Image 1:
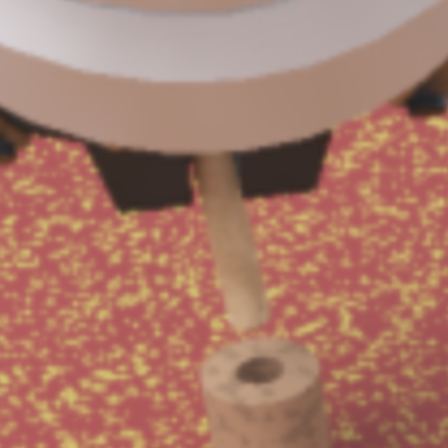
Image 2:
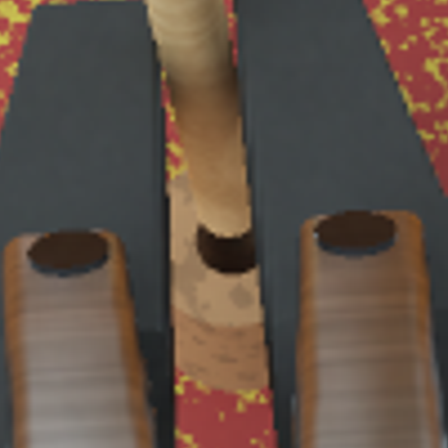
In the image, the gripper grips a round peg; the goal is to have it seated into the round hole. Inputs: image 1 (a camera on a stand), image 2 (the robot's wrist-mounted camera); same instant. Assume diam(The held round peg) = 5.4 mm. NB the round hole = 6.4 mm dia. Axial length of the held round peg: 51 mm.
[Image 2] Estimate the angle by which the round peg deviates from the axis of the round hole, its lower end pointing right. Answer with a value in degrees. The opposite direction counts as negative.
4
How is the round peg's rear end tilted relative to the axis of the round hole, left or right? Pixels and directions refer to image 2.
Left
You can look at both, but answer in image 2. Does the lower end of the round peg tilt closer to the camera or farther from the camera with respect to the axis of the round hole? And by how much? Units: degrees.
2 degrees closer
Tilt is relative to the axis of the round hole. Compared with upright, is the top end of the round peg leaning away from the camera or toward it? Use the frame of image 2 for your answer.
away
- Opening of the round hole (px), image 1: (260, 370)
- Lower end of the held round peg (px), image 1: (251, 321)
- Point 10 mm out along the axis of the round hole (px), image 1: (249, 304)
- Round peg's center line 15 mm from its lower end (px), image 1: (226, 217)
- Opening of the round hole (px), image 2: (232, 239)
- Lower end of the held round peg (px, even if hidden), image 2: (229, 208)
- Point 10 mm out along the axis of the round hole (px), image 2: (230, 196)
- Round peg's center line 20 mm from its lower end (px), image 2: (207, 104)
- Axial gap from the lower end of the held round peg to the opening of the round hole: 7.5 mm
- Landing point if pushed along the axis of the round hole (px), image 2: (231, 241)
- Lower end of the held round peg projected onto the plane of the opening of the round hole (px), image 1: (259, 371)
